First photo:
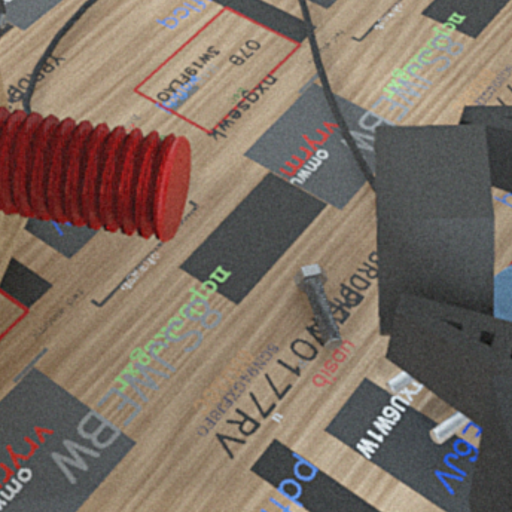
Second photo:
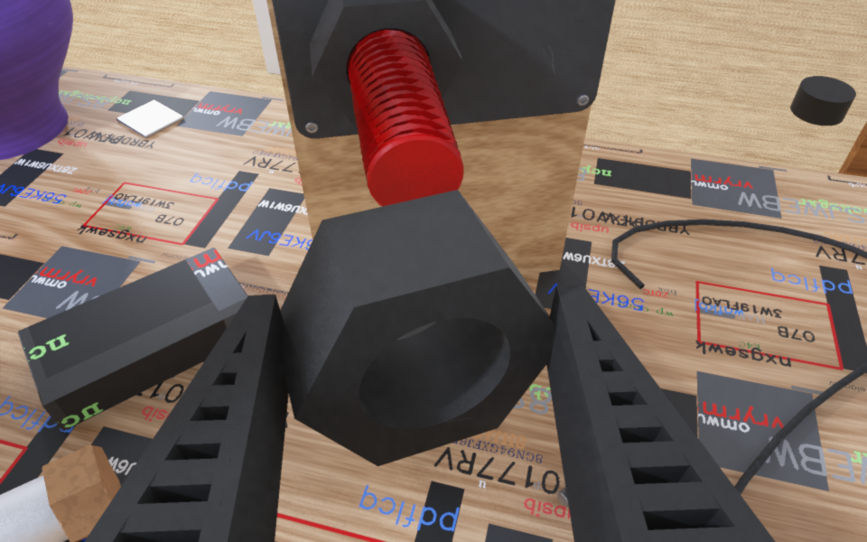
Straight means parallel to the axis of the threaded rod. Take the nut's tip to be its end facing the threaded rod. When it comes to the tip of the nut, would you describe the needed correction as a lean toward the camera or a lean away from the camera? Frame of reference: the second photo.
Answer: Toward
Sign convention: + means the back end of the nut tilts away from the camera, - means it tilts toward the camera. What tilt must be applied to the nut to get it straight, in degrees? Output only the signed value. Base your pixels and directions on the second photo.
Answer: +2.9
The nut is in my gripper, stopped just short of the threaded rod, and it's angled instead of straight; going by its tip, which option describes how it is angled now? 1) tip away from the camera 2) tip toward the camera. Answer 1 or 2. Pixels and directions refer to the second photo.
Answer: 1
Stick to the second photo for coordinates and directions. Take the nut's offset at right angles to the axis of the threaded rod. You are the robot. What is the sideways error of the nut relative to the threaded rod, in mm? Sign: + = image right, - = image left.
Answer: -8.4 mm
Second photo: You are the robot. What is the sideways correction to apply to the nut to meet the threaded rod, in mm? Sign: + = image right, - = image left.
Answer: +8.4 mm
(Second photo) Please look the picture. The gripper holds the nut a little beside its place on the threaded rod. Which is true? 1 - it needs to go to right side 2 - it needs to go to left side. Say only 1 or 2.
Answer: 1
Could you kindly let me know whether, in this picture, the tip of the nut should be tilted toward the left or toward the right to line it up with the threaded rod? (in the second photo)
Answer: The tip should be tilted toward the right.
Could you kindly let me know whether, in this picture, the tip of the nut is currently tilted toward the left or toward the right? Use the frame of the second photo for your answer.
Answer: The tip is tilted toward the left.
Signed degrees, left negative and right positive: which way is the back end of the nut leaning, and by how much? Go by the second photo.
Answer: +9.9°
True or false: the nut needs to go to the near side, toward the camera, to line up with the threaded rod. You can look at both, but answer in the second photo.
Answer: False
